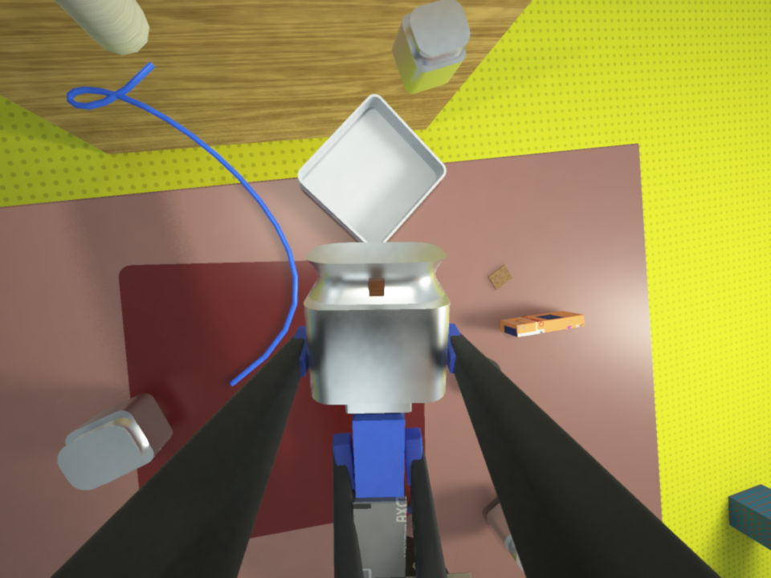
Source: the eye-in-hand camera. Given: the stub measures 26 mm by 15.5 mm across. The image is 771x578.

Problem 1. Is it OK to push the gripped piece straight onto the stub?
Yes. It's lined up and straight, so slide it straight on.

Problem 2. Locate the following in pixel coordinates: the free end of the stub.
(378, 406)

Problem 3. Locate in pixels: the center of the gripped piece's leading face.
(378, 399)

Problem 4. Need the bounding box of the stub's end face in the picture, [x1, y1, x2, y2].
[356, 399, 400, 414]

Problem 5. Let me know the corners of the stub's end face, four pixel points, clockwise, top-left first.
(357, 400), (399, 399), (400, 413), (356, 414)

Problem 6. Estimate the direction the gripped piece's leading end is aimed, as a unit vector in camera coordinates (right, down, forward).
[0.01, 0.95, 0.32]

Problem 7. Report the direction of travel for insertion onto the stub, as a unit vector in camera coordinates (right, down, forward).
[0.01, 0.95, 0.32]

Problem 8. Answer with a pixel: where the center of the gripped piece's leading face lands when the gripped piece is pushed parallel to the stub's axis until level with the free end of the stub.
(378, 407)
